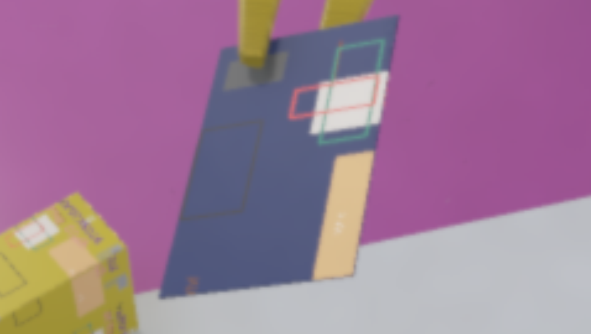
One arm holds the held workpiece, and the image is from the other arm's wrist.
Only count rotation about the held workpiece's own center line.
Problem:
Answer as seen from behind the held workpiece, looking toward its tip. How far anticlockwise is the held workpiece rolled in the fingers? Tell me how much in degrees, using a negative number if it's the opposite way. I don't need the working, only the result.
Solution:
-23
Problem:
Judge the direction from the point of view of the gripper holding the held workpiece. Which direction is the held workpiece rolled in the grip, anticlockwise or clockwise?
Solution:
clockwise
